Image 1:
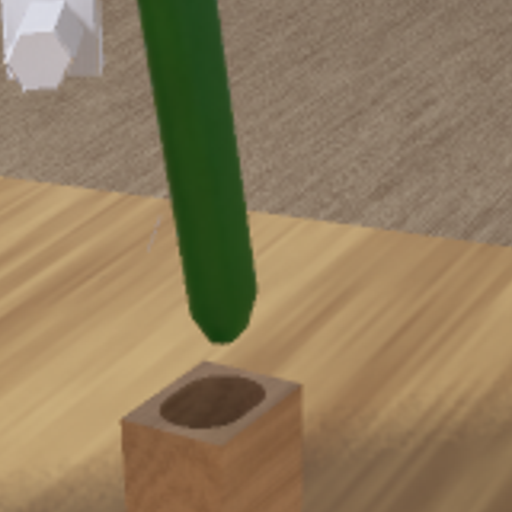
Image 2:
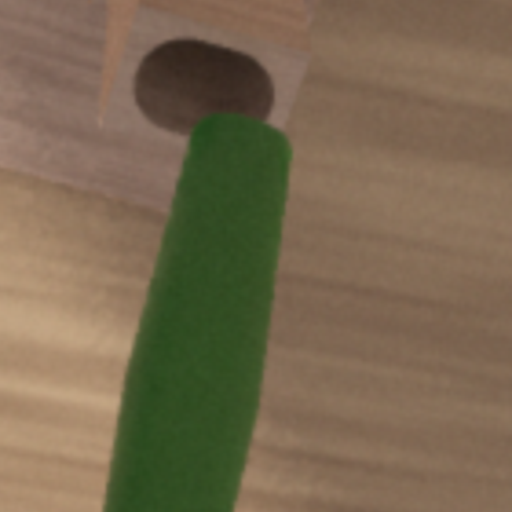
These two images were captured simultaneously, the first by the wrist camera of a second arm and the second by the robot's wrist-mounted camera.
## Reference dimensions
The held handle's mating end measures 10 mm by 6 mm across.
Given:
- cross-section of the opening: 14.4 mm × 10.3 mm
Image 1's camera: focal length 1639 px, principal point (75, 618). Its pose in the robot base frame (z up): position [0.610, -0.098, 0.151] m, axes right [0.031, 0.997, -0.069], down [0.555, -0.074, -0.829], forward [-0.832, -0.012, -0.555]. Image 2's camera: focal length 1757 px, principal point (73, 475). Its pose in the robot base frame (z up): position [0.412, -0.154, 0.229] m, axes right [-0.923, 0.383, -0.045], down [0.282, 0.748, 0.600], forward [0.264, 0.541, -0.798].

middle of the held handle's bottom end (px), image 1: (228, 331)
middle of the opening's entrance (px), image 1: (212, 401)
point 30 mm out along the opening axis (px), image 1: (206, 149)
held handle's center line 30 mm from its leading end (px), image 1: (190, 82)
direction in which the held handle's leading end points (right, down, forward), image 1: [0.19, 0.77, 0.60]
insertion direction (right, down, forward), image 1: [0.07, 0.83, 0.56]
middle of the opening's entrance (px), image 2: (203, 92)
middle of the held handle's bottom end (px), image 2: (243, 133)
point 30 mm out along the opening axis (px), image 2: (208, 238)
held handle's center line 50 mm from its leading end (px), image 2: (195, 373)
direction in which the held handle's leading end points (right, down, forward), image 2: [0.15, -0.52, 0.84]
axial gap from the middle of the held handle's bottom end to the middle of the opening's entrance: 7 mm
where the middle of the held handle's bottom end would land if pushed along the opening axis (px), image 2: (241, 101)
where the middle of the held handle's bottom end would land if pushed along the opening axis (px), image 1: (229, 388)

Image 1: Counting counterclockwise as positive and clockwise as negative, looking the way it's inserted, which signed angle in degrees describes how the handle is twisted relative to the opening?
4°

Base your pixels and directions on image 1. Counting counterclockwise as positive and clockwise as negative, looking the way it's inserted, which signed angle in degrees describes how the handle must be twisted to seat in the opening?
-4°

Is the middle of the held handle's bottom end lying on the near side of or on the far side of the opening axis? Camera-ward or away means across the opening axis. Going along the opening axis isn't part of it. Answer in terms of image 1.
far side

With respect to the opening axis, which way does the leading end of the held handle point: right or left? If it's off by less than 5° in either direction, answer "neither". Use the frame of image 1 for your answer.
right

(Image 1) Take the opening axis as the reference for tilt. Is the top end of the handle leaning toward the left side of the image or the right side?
Left side

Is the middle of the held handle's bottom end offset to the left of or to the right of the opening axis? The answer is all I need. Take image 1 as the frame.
right

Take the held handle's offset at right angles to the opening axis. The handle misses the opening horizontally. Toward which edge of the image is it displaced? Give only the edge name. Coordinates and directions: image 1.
right

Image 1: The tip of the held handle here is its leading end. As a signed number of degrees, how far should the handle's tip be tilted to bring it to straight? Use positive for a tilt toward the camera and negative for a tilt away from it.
+4°

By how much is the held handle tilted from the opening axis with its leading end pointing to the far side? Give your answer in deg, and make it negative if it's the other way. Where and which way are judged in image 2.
6

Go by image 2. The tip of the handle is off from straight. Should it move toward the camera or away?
toward
